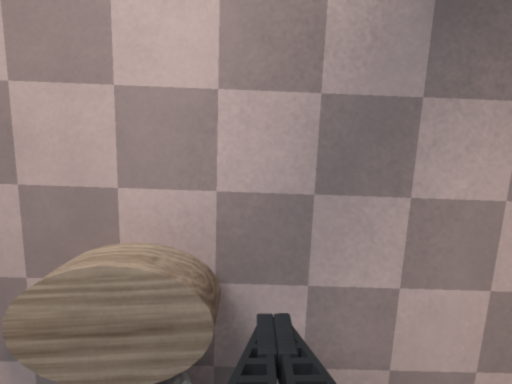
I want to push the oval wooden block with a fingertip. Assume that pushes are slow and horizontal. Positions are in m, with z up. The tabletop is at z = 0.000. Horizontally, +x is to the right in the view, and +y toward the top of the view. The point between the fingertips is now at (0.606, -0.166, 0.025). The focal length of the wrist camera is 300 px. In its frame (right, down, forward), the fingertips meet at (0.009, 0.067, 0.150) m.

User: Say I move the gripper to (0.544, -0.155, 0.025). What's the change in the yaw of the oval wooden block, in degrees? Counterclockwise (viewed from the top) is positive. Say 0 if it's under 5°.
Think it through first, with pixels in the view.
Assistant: The push goes from (273, 326) to (147, 307).
In the view, it goes mostly left.
The center of mass is at (123, 311). Projected to the push's height, it's at (116, 320).
The push's line passes above the center of mass.
Pushing left, above the center of mass, turns it counterclockwise.
Answer: 11

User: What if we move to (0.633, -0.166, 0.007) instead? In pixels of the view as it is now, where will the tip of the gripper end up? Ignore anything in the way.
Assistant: (320, 306)

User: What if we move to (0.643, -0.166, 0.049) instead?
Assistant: (365, 360)
